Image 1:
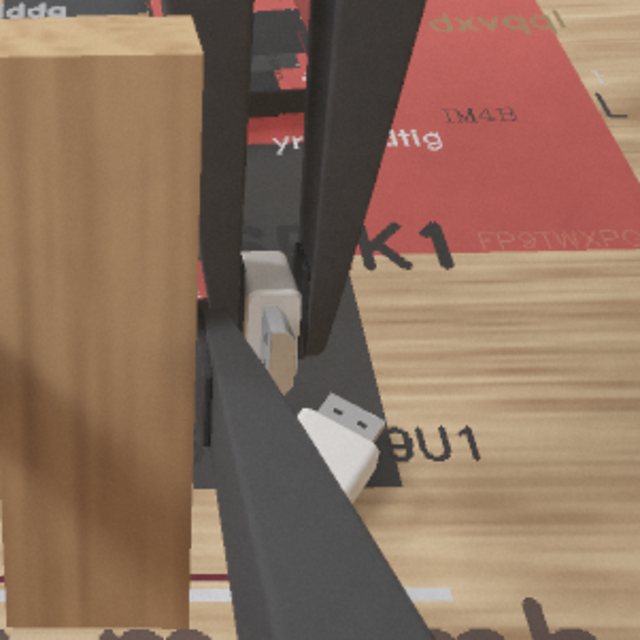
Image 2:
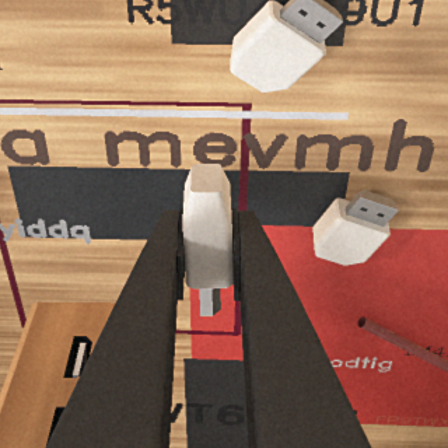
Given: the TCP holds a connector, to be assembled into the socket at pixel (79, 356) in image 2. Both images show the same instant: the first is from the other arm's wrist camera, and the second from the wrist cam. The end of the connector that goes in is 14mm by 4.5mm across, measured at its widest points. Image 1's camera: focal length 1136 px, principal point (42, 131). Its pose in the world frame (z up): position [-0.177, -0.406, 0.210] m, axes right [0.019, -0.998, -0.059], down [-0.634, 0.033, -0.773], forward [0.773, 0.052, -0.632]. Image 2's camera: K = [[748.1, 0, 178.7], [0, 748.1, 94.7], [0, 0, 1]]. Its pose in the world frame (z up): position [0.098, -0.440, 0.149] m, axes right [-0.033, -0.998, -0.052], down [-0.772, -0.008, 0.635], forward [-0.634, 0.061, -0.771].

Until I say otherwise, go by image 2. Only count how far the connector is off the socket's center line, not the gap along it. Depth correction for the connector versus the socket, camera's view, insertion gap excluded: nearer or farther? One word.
farther
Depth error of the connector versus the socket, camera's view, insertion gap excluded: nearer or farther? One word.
nearer
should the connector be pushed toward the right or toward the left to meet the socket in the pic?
toward the left
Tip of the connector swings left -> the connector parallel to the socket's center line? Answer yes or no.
Yes
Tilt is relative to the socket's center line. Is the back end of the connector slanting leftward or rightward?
It slants leftward.
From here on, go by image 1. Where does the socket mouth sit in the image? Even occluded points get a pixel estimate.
(109, 427)
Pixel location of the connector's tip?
(282, 365)
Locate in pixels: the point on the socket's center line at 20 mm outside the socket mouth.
(107, 360)
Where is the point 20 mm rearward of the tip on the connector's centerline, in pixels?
(262, 307)
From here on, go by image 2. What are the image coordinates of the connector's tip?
(210, 296)
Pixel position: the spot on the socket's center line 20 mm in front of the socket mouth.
(73, 285)
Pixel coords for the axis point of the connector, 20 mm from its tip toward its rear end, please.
(207, 220)
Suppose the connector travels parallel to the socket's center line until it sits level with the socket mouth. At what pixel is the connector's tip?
(210, 359)
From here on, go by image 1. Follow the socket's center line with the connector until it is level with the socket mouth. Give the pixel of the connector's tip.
(299, 424)
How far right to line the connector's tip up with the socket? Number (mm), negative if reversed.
-30.9
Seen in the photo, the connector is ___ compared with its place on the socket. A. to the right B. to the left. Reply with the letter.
A
